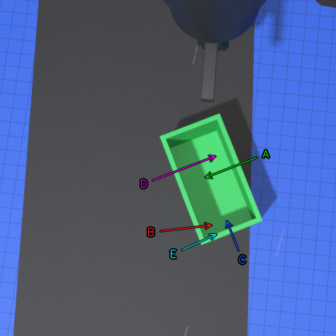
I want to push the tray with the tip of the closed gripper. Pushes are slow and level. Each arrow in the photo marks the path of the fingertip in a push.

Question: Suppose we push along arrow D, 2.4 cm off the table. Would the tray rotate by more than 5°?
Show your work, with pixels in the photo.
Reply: The push goes from (152, 180) to (215, 156).
In the photo, it goes mostly right.
The center of mass is at (210, 182).
The push's line passes above the center of mass.
Pushing right, above the center of mass, turns it clockwise.
Answer: Yes
